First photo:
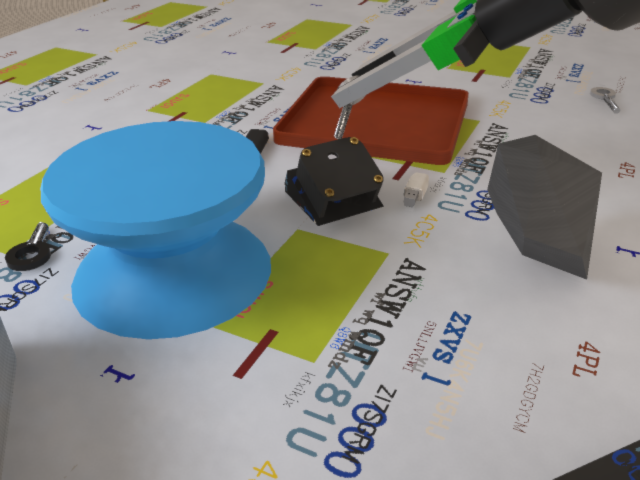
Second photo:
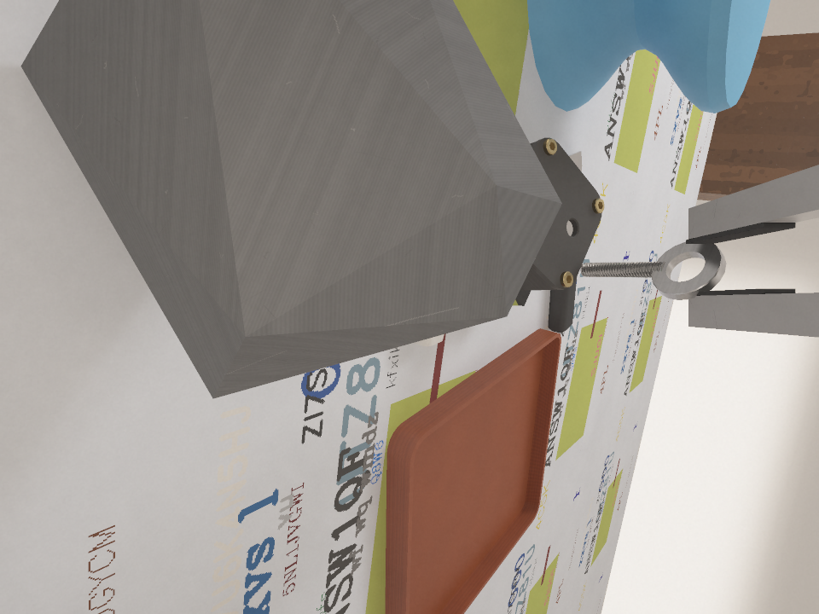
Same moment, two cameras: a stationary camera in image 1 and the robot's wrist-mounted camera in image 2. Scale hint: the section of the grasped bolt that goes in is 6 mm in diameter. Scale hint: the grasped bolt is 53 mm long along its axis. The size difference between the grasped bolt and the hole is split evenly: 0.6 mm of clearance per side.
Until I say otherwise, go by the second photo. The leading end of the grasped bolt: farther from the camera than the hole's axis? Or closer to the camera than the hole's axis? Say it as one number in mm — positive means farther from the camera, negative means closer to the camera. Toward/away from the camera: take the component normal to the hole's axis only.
3.8

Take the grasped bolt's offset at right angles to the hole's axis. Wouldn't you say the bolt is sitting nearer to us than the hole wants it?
No

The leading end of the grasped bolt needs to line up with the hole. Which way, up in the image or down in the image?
up

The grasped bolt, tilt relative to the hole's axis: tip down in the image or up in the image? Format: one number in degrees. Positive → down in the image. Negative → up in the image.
-3

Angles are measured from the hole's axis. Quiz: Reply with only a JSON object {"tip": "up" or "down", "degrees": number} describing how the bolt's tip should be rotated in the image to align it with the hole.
{"tip": "down", "degrees": 3}
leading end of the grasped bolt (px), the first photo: [338, 136]
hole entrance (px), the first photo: [333, 155]
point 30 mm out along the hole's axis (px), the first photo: [341, 125]
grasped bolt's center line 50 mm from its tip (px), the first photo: [355, 81]
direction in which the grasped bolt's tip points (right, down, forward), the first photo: [-0.19, 0.59, 0.78]
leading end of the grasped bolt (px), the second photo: [584, 269]
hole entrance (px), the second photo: [573, 227]
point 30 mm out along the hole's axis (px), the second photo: [642, 217]
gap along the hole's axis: 1.2 mm
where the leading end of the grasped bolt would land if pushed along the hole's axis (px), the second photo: [582, 269]
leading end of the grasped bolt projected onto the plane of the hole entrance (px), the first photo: [337, 137]
